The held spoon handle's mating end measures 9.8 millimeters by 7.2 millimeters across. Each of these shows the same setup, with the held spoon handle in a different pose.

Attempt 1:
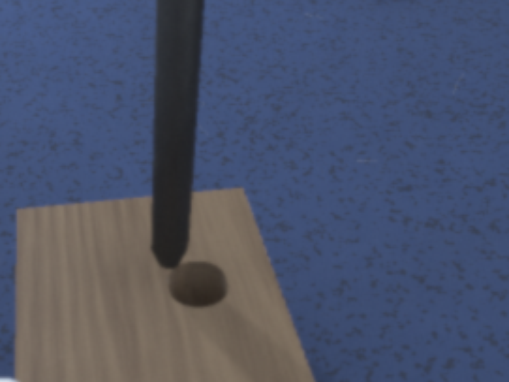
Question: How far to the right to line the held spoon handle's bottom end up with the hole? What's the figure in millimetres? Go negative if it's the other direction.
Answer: 5.5

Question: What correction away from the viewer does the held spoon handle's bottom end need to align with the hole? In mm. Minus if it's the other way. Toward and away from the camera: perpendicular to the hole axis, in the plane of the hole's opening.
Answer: -2.4

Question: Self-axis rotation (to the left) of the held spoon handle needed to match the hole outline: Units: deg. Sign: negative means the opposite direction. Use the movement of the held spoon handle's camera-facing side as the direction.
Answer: -17
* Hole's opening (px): (197, 283)
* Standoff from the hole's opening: 4.2 mm

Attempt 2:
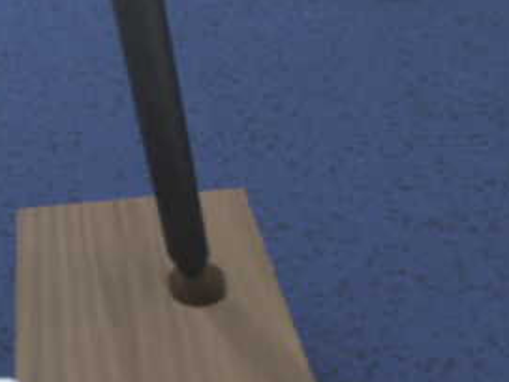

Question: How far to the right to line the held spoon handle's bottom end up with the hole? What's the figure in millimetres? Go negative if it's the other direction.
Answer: 1.2

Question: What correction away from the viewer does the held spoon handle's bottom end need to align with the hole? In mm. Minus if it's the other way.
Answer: -0.6

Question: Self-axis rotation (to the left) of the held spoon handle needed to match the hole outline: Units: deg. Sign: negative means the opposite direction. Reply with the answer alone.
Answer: 20
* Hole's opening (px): (197, 283)
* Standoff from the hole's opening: 3.0 mm

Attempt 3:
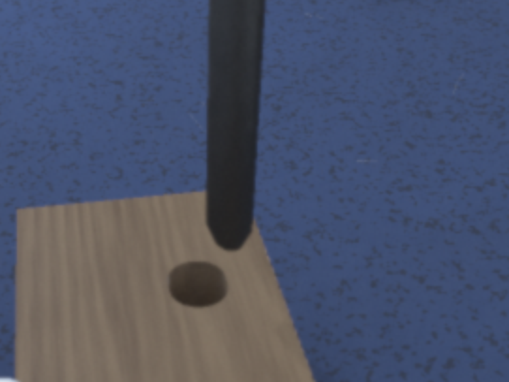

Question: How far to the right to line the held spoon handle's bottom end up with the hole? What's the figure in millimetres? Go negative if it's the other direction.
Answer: -5.9

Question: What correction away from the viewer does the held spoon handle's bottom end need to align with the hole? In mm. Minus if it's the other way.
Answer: -1.0

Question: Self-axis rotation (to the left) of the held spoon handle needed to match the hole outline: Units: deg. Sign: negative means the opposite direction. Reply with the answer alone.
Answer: 30
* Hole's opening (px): (197, 283)
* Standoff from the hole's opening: 9.2 mm

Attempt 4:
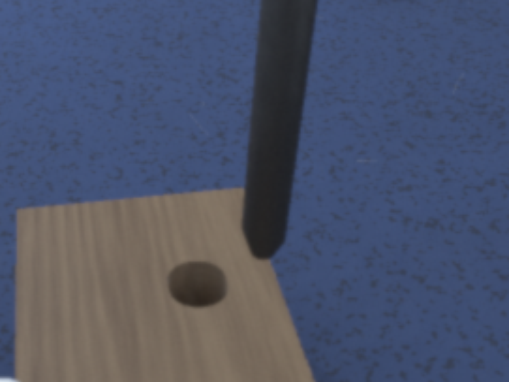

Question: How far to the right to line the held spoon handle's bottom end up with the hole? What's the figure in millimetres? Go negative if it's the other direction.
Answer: -11.9

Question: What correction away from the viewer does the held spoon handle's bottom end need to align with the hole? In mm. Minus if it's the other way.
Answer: 5.6

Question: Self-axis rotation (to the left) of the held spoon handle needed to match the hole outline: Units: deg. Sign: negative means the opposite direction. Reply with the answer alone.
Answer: 4
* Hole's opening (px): (197, 283)
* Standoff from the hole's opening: 13.1 mm
